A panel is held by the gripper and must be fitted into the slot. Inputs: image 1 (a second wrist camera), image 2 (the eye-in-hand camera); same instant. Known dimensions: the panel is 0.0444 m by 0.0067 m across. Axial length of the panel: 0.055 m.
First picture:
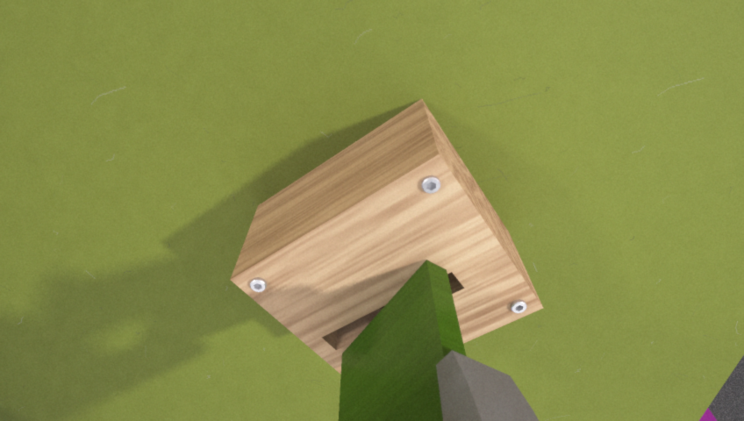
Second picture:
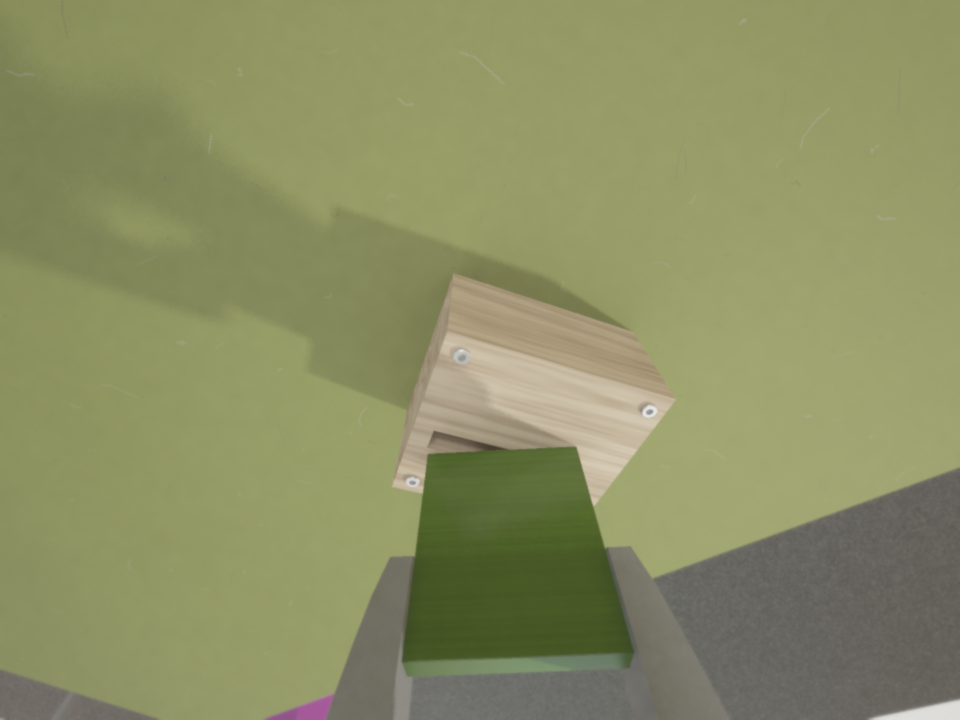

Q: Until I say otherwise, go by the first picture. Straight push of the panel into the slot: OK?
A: Not yet. Turn the panel 23 degrees clockwise, as seen from its tail end. Then push it straight in.
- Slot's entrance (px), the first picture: (390, 313)
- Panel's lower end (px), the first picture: (390, 314)
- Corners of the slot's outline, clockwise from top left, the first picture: (321, 337), (451, 271), (464, 288), (336, 350)
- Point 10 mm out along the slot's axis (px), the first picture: (391, 341)
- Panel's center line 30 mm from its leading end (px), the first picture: (396, 409)
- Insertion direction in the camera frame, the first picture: [-0.01, -0.55, 0.84]
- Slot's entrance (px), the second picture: (501, 456)
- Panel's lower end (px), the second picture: (502, 457)
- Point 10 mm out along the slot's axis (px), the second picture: (503, 482)
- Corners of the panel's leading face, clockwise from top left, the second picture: (427, 453), (576, 445), (574, 461), (430, 468)
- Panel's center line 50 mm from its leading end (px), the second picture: (515, 638)
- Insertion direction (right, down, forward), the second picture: [-0.01, -0.55, 0.84]
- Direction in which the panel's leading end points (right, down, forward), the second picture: [-0.01, -0.55, 0.84]
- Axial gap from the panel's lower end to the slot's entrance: 0 mm
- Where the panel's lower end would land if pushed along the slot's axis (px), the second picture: (502, 457)
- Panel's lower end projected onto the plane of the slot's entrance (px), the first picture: (390, 313)
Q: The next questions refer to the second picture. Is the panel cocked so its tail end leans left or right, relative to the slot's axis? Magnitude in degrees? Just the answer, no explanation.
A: 0 degrees
